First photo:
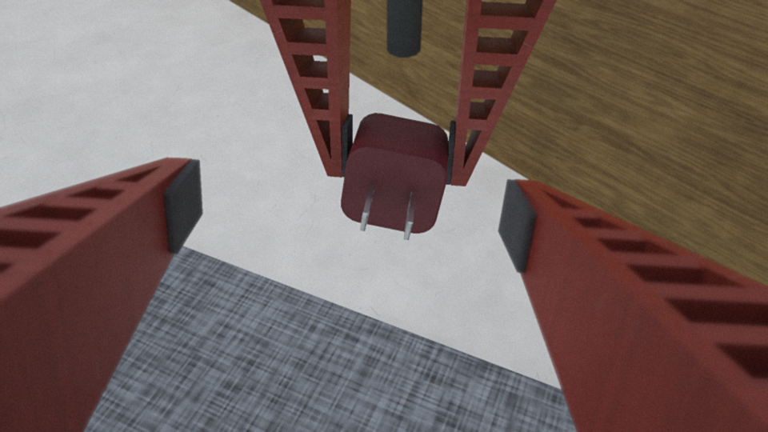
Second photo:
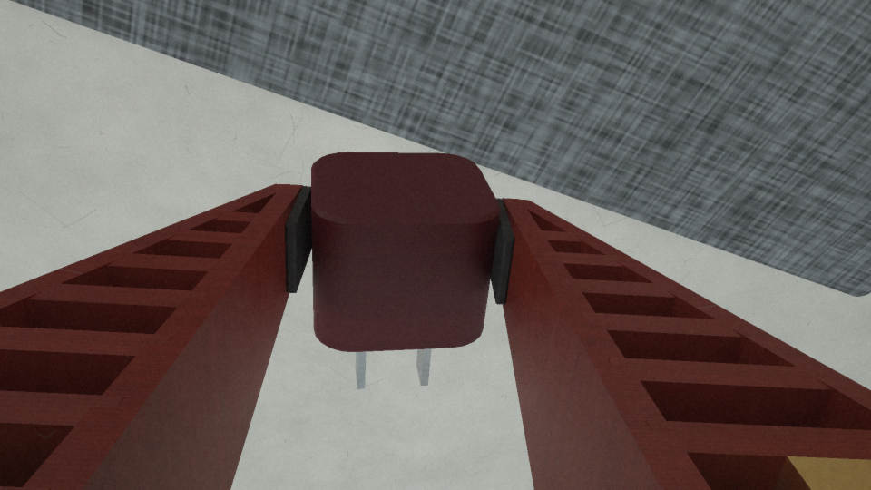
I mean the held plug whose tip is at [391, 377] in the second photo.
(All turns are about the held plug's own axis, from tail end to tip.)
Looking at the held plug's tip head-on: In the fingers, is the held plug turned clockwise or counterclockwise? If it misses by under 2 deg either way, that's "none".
Clockwise
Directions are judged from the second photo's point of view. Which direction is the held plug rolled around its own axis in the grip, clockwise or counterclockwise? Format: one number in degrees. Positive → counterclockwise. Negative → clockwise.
+8.4
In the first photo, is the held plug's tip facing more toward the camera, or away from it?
Toward
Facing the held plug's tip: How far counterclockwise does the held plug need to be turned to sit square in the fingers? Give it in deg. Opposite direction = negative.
+8.4
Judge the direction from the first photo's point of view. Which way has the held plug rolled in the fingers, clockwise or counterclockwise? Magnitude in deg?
Clockwise, 8.4 deg
